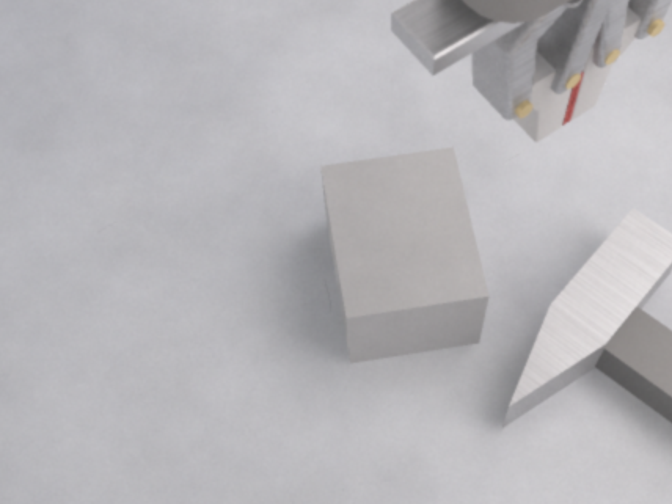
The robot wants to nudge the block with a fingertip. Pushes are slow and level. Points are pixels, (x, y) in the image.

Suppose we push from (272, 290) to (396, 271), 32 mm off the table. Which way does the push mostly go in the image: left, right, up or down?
right

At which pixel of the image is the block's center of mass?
(401, 256)

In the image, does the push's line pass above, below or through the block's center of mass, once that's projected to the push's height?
Below it

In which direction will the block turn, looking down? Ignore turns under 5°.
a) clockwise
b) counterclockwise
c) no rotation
b
